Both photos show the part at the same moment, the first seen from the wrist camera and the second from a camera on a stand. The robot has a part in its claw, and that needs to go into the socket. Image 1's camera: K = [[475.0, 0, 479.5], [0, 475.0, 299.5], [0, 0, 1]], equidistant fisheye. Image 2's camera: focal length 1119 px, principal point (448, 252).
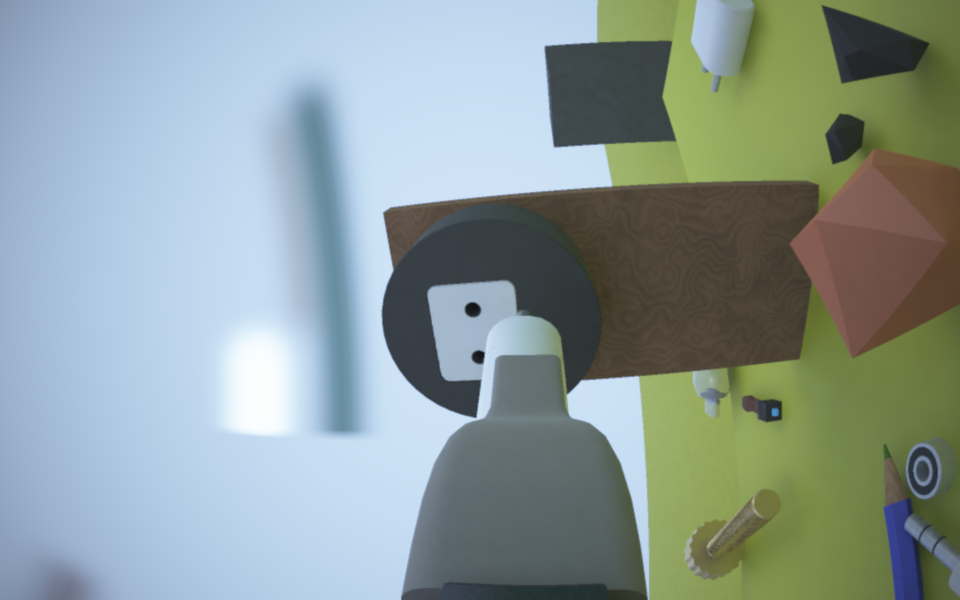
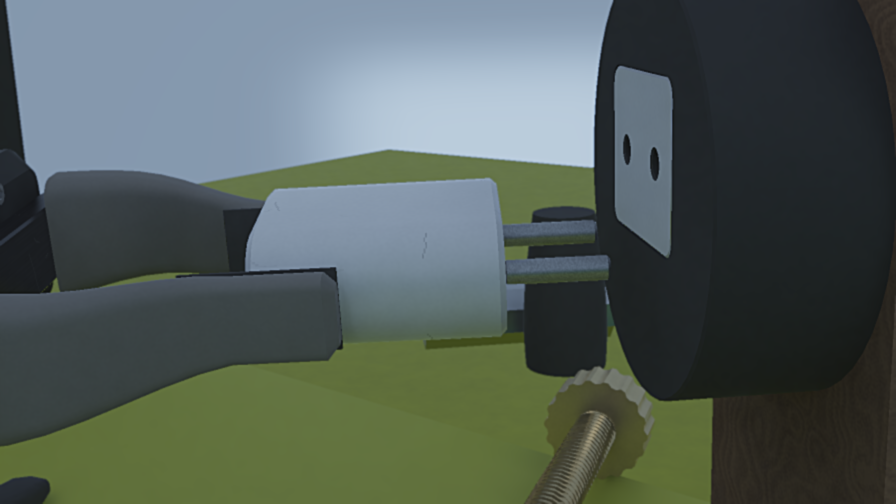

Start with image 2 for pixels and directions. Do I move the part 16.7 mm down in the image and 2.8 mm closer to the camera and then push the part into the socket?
No. That move goes the wrong way. Swing the part's tail end 6° closer to the camera, pivoting on its tip. Roll it 8° counterclockwise, as seen from its tail end. Shift the part 16.7 mm up in the image and 2.8 mm closer to the camera. Then push it straight in.
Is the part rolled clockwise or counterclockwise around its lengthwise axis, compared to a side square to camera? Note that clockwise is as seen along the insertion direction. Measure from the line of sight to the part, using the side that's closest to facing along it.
clockwise
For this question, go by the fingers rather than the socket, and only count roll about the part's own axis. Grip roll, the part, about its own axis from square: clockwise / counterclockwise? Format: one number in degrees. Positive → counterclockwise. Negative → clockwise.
-3
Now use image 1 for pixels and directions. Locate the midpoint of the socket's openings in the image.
(476, 334)
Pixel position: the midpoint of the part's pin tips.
(522, 339)
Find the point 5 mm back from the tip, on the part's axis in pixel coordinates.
(522, 347)
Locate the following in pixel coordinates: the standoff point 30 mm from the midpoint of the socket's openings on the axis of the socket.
(464, 377)
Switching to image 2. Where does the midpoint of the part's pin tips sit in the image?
(602, 248)
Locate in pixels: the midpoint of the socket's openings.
(640, 156)
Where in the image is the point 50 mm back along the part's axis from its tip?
(335, 261)
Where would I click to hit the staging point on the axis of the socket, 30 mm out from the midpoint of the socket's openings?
(478, 164)
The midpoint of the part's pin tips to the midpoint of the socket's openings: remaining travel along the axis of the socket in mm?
7.2 mm
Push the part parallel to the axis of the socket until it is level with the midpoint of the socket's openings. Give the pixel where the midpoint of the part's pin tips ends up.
(640, 246)
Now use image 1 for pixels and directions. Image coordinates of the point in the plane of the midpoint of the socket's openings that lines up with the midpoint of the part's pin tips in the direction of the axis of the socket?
(523, 329)
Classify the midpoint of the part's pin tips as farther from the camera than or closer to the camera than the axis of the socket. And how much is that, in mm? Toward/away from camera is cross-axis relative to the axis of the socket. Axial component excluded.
closer, 4.8 mm
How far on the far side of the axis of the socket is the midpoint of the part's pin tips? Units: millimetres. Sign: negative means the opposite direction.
-4.8
